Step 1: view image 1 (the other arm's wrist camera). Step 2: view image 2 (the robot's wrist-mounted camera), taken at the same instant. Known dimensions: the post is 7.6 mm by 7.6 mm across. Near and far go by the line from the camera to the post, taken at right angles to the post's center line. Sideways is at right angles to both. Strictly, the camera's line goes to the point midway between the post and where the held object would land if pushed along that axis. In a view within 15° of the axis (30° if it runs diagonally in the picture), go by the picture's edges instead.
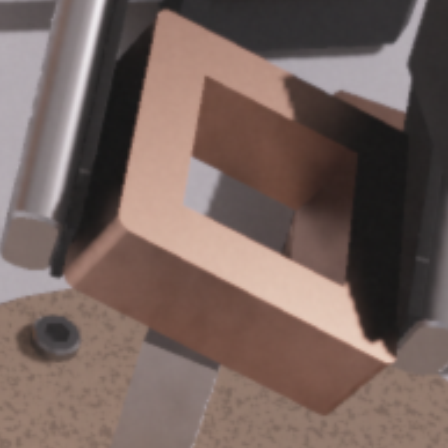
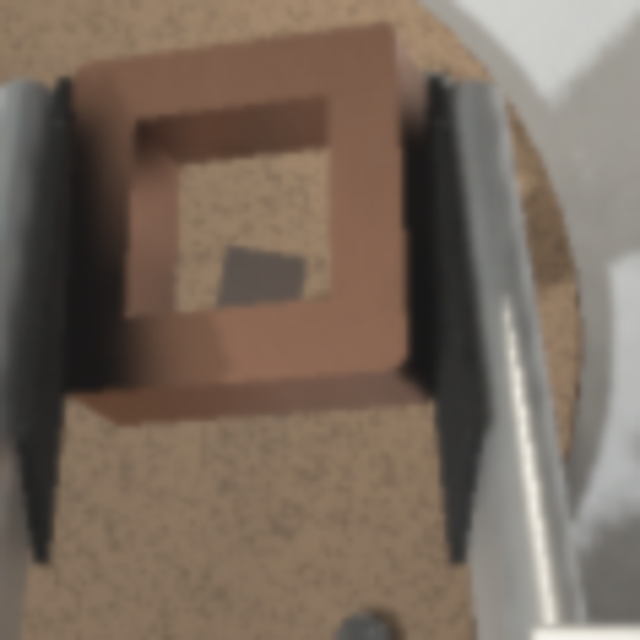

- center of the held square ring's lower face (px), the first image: (212, 236)
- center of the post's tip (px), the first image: (190, 329)
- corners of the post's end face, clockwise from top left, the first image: (164, 288), (237, 317), (217, 371), (143, 341)
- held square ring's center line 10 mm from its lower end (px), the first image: (268, 183)
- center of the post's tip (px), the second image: (260, 291)
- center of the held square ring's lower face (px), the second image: (270, 248)
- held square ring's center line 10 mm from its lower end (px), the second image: (231, 208)
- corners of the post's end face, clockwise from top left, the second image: (226, 244), (307, 257), (295, 339), (212, 325)
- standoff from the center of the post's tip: 13.8 mm
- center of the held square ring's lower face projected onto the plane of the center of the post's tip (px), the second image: (268, 289)
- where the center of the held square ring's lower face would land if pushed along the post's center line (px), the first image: (183, 328)
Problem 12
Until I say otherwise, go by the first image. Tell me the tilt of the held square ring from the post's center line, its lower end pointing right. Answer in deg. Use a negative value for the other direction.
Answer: -19
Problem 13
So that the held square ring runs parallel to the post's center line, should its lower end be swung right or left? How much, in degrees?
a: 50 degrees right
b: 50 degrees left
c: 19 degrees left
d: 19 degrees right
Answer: d
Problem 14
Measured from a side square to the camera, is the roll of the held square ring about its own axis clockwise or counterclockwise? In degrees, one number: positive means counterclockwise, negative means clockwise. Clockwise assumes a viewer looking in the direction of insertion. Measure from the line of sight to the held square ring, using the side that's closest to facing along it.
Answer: 26
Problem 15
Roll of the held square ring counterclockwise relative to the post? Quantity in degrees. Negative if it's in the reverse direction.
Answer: 9
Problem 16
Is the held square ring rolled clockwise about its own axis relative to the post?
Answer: no
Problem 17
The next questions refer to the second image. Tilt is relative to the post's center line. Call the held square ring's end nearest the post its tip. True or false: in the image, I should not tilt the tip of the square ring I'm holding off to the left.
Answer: False
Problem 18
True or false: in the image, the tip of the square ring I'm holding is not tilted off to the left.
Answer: True
